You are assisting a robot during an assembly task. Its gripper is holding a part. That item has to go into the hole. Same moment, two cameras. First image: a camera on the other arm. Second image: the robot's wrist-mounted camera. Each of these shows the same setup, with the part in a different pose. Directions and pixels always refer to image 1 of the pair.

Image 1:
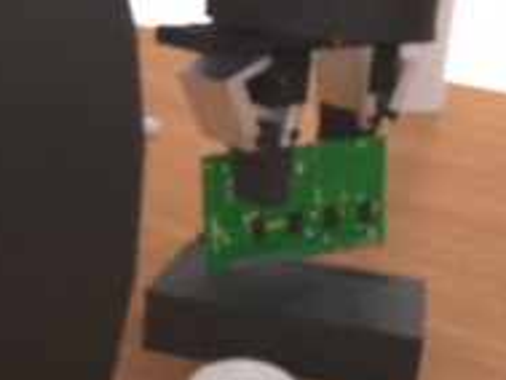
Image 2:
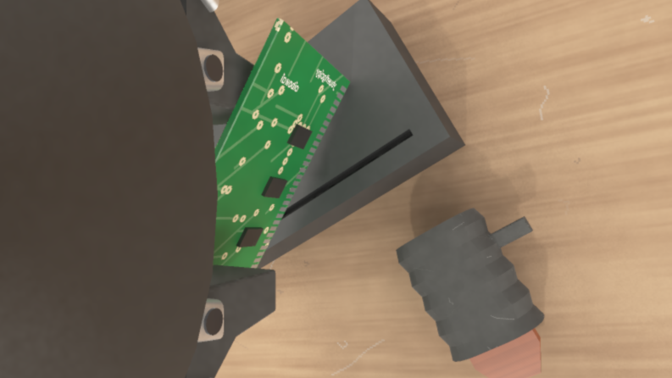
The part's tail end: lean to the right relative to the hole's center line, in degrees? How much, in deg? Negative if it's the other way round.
-6

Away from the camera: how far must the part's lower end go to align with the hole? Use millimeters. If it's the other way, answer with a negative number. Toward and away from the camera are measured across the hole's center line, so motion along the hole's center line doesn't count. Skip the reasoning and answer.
2.9

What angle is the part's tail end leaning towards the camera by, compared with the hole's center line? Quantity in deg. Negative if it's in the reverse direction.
-1

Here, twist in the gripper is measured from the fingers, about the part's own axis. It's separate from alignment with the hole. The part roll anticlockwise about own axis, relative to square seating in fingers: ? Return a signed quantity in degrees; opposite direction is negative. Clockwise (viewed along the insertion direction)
-28
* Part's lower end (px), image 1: [298, 258]
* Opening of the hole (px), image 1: [293, 264]
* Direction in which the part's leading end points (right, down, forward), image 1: [0.01, 0.97, 0.24]

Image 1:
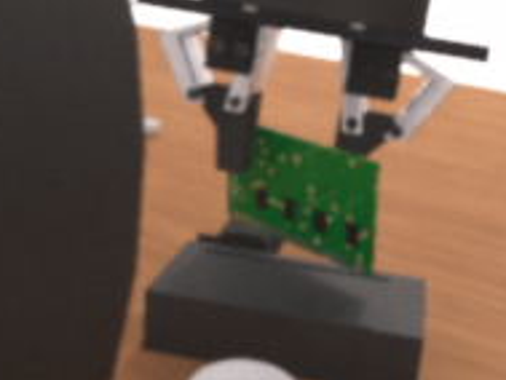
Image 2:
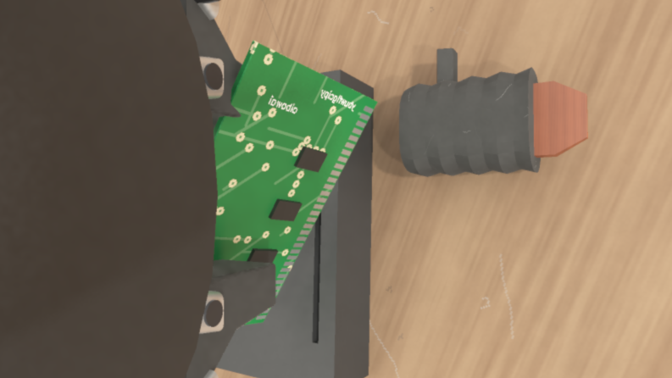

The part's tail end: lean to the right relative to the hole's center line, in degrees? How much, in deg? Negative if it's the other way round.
-5

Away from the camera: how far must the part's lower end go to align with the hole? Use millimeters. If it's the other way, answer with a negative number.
-3.2

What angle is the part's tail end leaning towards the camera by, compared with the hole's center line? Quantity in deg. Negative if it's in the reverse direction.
6

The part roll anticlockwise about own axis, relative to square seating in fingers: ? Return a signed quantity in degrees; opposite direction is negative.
-30
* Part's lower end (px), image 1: [295, 244]
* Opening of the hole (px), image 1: [293, 264]
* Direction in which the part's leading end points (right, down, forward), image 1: [-0.02, 0.93, 0.36]
